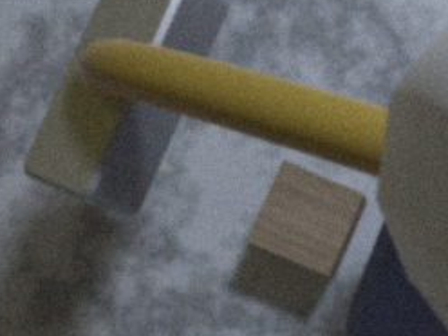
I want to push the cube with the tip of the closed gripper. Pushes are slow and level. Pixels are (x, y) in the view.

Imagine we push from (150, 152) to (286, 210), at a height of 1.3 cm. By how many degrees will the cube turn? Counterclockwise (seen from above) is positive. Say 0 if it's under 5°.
0
